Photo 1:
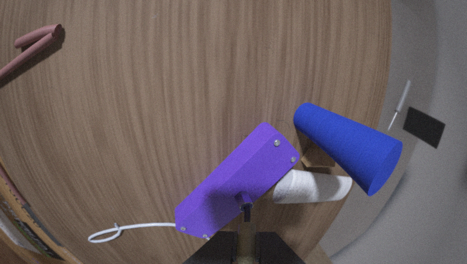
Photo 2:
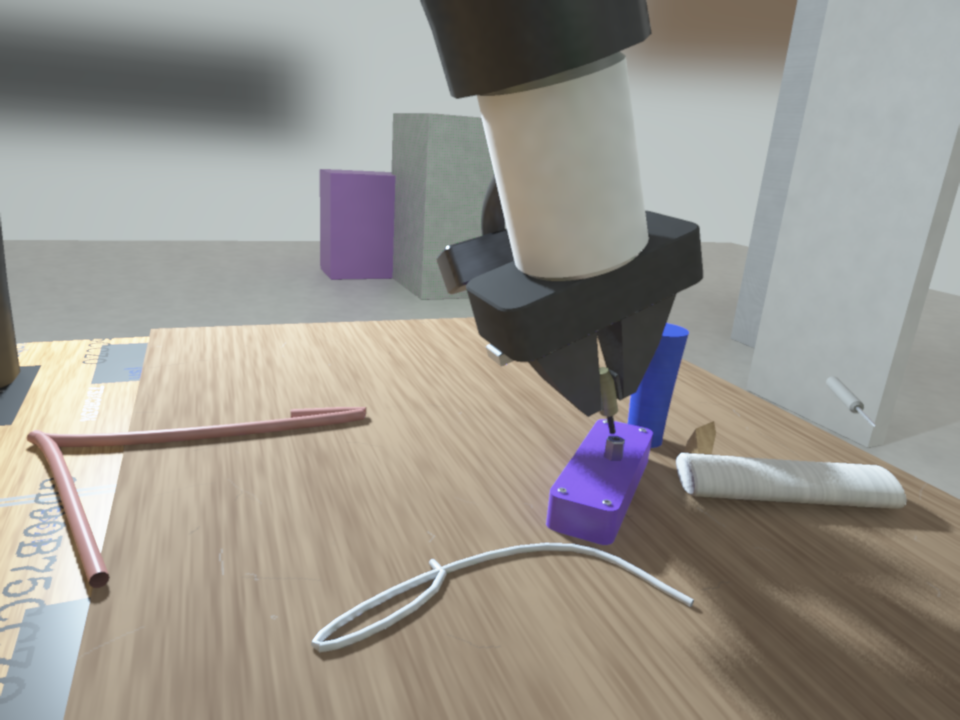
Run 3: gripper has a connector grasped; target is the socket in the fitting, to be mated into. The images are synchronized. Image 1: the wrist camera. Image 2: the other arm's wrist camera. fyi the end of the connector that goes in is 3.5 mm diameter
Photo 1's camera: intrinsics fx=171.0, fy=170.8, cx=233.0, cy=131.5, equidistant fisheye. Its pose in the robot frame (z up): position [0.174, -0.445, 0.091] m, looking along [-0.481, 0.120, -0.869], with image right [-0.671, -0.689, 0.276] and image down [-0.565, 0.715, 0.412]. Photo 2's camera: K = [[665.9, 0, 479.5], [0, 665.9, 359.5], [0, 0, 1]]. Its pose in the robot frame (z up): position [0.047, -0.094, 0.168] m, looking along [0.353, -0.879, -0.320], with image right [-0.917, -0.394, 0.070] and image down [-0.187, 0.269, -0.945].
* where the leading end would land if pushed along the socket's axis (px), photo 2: (612, 436)
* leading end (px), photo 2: (612, 433)
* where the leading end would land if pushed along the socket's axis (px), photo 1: (246, 204)
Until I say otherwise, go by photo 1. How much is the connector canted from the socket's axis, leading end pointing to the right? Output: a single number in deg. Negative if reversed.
20.3
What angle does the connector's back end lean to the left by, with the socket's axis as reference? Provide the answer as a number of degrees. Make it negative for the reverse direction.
20.3
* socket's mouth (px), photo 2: (615, 438)
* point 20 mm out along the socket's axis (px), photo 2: (621, 402)
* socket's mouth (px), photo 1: (246, 207)
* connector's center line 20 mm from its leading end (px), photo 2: (607, 401)
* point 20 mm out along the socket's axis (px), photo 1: (258, 233)
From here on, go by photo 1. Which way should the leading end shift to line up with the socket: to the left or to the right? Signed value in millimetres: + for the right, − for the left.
-0.8
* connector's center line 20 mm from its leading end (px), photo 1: (246, 235)
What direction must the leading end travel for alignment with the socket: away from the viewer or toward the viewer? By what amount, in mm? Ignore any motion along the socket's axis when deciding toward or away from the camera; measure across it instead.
2.9 mm away
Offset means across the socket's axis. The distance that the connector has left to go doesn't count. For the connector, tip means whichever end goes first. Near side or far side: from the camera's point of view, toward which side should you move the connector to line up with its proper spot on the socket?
Far side
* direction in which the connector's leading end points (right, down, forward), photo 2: [0.24, 0.85, 0.48]
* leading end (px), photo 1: (247, 206)
